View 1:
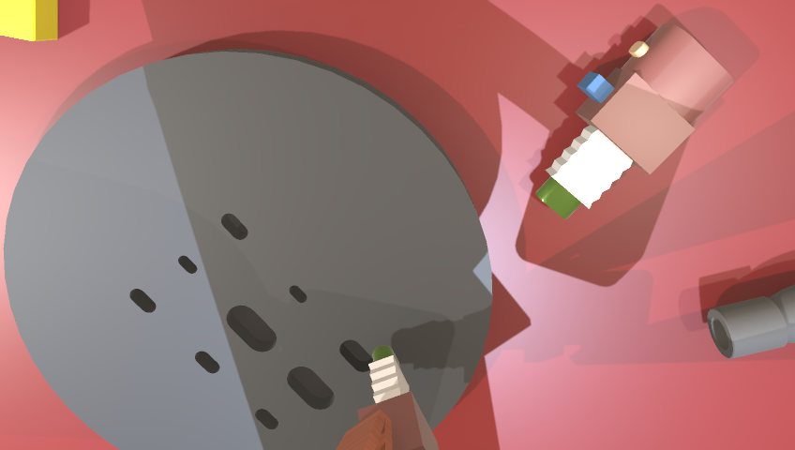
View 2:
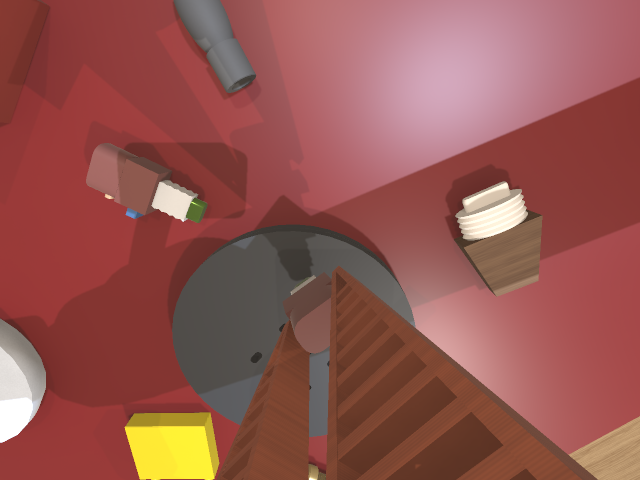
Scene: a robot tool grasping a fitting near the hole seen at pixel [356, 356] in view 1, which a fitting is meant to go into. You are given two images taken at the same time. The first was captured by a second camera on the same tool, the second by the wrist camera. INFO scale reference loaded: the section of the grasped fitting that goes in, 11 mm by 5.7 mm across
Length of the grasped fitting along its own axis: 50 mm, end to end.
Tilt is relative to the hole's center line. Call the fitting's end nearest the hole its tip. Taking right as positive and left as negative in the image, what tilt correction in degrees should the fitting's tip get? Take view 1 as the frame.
10°
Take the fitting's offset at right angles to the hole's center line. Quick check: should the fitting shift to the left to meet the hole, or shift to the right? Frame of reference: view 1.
It should shift to the left.
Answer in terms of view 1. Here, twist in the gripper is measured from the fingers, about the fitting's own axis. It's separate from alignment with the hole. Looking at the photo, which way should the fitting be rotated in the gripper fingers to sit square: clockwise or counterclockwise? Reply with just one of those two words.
counterclockwise
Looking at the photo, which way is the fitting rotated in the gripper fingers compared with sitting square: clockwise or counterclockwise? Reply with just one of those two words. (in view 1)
clockwise
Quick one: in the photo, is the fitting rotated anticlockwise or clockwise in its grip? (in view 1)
It's rotated clockwise in its grip.
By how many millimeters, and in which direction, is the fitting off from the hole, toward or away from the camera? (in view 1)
2.6 mm toward the camera
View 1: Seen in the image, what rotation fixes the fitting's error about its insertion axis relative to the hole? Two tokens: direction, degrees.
anticlockwise 18
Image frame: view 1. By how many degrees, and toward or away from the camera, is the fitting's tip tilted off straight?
14 degrees, toward the camera.
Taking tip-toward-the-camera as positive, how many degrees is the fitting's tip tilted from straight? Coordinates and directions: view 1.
14 degrees
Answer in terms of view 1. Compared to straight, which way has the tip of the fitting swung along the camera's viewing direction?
Toward the camera
